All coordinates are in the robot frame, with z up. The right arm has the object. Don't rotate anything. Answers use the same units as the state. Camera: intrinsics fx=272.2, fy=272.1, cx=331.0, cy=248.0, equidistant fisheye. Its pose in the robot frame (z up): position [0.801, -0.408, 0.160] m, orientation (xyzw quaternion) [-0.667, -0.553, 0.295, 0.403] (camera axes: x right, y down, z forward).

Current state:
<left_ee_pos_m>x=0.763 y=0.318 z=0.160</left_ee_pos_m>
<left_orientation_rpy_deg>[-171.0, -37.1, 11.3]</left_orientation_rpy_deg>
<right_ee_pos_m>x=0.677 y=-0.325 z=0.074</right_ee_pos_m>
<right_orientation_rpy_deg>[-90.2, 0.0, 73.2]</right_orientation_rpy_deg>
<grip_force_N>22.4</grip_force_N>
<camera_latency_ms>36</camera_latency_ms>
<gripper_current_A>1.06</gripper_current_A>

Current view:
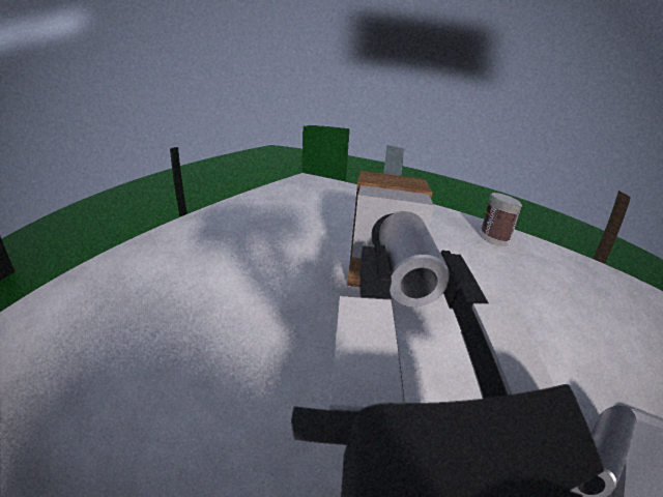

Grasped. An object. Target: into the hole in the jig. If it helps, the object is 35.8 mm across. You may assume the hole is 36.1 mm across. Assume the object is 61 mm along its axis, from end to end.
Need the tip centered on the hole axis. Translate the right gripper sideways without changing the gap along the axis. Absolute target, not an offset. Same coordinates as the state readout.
x=0.675 y=-0.330 z=0.071
